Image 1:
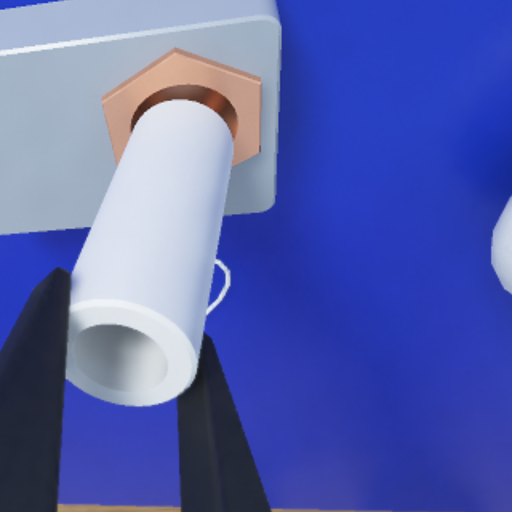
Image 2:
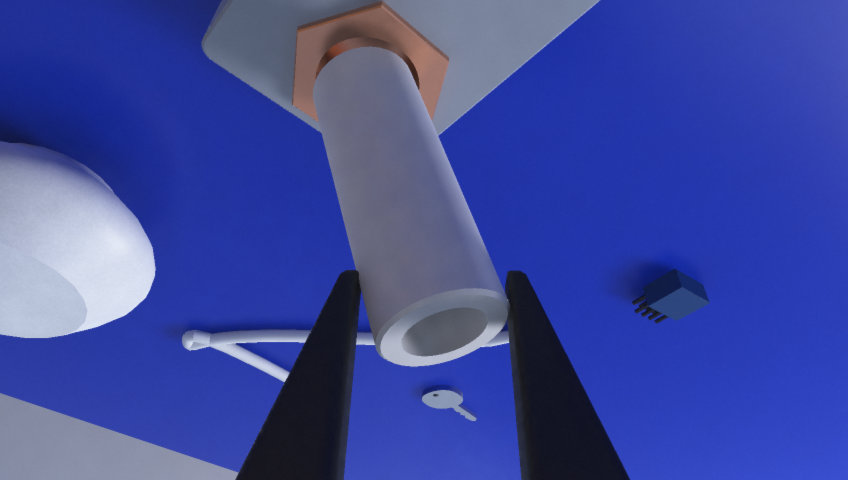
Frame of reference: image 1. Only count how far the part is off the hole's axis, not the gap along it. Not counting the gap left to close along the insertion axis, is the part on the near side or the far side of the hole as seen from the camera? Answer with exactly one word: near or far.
far
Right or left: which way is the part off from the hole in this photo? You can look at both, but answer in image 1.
It's off to the left.
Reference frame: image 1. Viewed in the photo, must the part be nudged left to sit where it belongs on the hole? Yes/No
No
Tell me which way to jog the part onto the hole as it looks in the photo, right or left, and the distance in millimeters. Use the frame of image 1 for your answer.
Right, 0.9 millimeters
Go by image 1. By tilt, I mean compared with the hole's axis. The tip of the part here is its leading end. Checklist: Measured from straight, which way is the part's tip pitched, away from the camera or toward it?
The tip is pitched 14° away from the camera.
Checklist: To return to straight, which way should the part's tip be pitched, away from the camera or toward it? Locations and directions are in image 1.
The tip should be pitched 14° toward the camera.
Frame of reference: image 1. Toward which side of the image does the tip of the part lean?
Right
